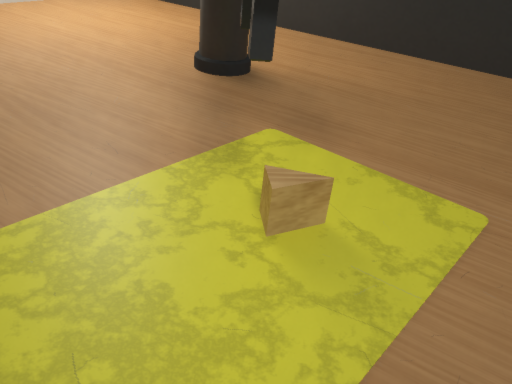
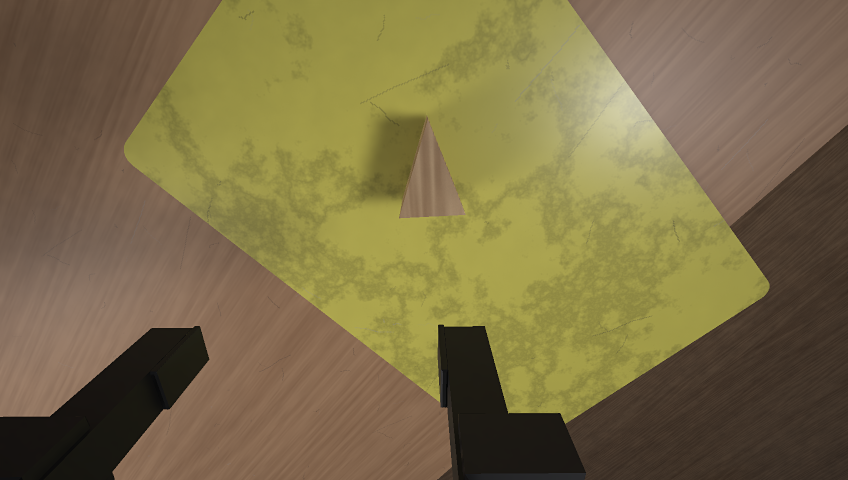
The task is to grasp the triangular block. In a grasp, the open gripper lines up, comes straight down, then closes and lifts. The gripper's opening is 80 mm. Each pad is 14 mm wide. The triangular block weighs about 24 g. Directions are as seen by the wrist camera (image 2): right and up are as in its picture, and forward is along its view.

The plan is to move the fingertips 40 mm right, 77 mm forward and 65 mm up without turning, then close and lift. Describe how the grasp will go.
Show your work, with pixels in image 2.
Open fingertips: [360, 187] and [503, 186]
Their height above the table: 34 mm
Way in: clear.
The fingers overlap it by 8 mm from their tips.
Width at the pads: 31 mm
Once gripped, the pads press on it about 20° from head-on.
Weight: about 24 g
Center of mass: [430, 177], 3 mm horizontally from the middle of where it's gripped
The pads can hold that.
Answer: It's held firmly, and lifts cleanly.
